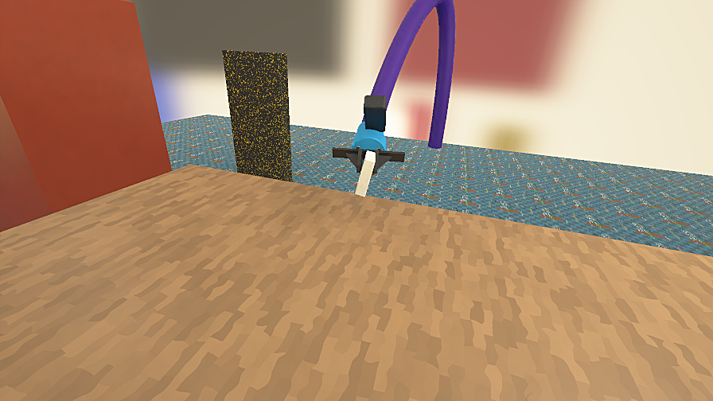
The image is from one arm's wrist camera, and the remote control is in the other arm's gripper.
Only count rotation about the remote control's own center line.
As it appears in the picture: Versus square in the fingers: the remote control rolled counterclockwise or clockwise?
Clockwise
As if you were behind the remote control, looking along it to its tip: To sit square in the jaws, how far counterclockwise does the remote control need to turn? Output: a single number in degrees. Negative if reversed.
-12
